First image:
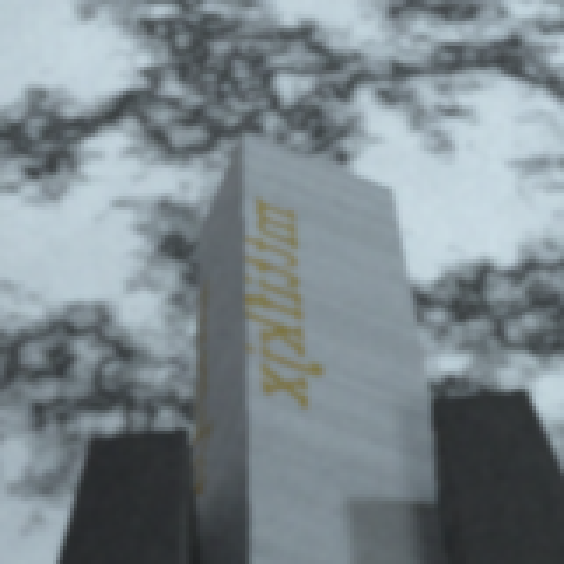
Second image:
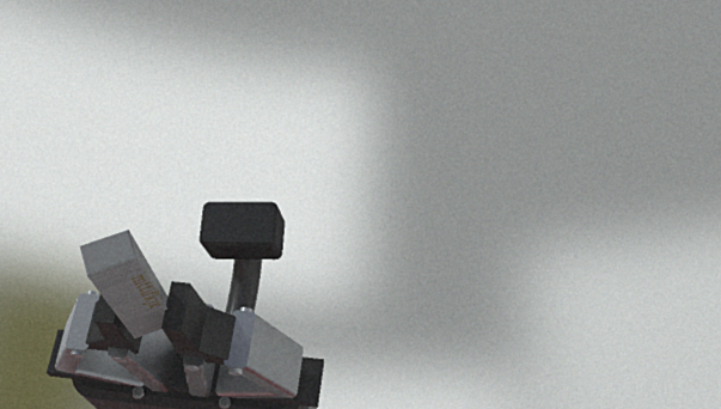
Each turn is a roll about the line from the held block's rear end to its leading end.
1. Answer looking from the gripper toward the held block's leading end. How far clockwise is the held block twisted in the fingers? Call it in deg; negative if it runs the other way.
+27
